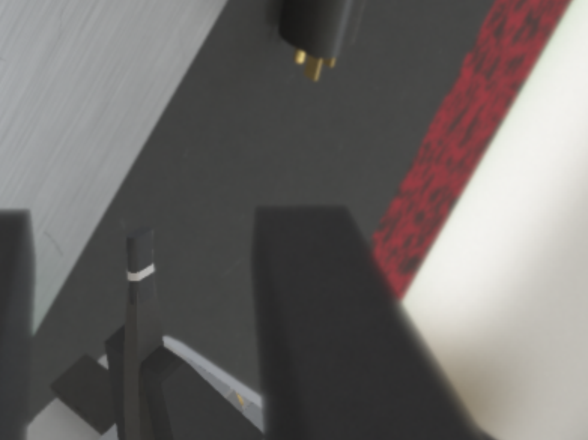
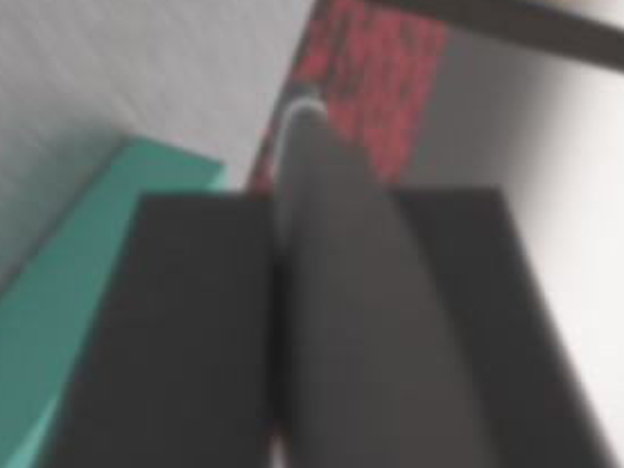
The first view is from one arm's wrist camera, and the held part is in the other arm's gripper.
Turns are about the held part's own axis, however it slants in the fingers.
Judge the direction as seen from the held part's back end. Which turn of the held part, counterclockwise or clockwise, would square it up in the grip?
Counterclockwise
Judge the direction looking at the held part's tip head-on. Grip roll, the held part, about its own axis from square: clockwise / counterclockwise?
Counterclockwise
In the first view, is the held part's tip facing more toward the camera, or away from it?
Toward
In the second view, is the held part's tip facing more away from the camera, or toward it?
Away
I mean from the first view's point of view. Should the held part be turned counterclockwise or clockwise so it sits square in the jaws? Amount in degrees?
Clockwise, 14°
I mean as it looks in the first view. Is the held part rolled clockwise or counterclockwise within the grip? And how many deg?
Counterclockwise, 14°
